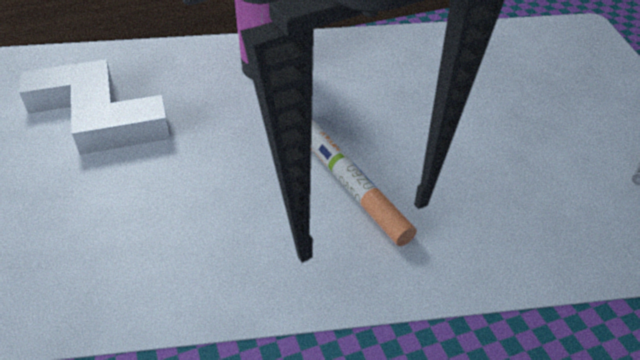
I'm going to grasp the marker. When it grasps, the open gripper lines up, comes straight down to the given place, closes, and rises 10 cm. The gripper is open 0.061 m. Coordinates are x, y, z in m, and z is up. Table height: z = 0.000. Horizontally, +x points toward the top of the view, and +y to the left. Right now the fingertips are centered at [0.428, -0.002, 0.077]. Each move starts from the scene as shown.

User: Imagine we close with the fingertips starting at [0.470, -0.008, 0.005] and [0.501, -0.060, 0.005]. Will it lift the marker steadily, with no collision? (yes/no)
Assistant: yes

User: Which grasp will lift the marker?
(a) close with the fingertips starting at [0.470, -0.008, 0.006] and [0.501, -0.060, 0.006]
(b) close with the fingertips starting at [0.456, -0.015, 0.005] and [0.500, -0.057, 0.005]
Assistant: (a)

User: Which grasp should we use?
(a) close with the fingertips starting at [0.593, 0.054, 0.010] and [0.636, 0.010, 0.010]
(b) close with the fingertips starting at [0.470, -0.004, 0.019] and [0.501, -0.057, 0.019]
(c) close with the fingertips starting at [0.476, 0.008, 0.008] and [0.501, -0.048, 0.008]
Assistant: (c)

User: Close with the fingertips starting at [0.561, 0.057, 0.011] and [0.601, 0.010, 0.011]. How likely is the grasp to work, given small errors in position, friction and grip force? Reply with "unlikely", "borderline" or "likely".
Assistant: borderline
